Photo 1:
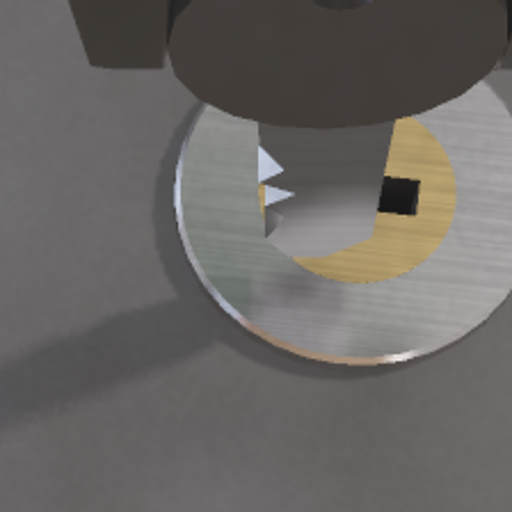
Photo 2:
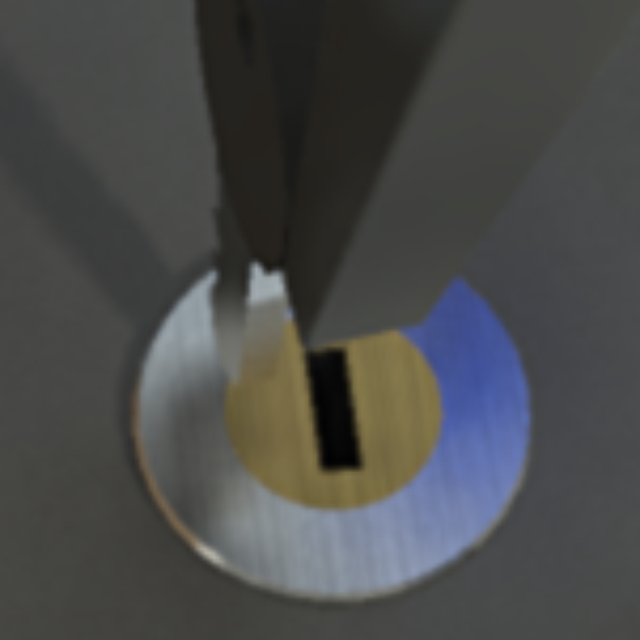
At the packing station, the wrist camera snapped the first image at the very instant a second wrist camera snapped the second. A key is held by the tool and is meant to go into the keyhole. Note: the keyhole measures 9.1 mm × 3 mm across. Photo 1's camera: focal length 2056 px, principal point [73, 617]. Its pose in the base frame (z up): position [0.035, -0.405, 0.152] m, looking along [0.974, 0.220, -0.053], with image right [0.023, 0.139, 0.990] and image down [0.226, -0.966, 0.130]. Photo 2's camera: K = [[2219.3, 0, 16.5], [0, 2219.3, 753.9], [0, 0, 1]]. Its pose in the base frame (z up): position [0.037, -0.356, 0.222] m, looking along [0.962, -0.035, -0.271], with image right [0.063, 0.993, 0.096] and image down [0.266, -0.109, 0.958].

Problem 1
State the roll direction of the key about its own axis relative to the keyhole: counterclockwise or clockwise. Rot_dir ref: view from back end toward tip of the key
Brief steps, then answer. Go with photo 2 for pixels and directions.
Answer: Across its tip, its midline runs from [218, 350] to [255, 342]
Matched to the keyhole, that would run from [217, 348] to [256, 344]
So it's rolled about 7° counterclockwise
Answer: Counterclockwise
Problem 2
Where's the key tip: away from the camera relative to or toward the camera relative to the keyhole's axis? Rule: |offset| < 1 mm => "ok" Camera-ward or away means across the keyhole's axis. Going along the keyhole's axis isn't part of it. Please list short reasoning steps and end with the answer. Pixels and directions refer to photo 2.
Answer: Photo 2: tip at [237, 346], keyhole at [332, 409]
Photo 1: tip at [306, 240], keyhole at [357, 191]
Let g be the gap along the axis, d the offset away from photo 2's camera, and s the offset to the right in photo 2
s ≈ -7.0 mm
In photo 2 it looks 2.9 mm out along the axis: 0.42 g + 0.91 d + 0.05 s = 2.9
In photo 1 it looks -2.6 mm across the axis (right is positive): -0.99 d + 0.14 s = -2.6
Solving: g = 4.2 mm, d = 1.6 mm
Answer: Away
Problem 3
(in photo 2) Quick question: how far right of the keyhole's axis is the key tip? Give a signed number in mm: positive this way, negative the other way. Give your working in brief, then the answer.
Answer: Tip at [237, 346], keyhole at [332, 409]
Gap along the axis ≈ 4.2 mm
Pushed straight in, it lands at [234, 373]
Its miss has a component of 103.1 px left
Scale that way ≈ 14.72 px/mm
Offset = 103.1 / 14.72 = 7.0 mm
Answer: -7.0
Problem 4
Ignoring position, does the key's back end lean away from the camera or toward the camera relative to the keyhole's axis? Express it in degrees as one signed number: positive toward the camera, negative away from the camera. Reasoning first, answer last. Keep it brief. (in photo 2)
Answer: Tip at [237, 346]
30 mm back along its center line: [270, 80]
If it were straight, that would be at [262, 98]
The difference has a component of 18.5 px away from the camera
At about 16.49 px/mm, that's 18.5 / 16.49 = 1.1 mm
Its back end leans asin(1.1 / 30) = 2° that way, so its tip points toward the camera
Answer: -2
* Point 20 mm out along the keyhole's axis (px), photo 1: [392, 56]
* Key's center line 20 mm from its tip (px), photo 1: [325, 100]
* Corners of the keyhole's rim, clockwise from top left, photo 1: [298, 165], [420, 180], [416, 216], [294, 202]
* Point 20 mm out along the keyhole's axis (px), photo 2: [362, 269]
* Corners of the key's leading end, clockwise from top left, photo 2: [213, 333], [251, 325], [260, 359], [223, 367]
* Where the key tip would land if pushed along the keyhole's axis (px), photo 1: [301, 263]
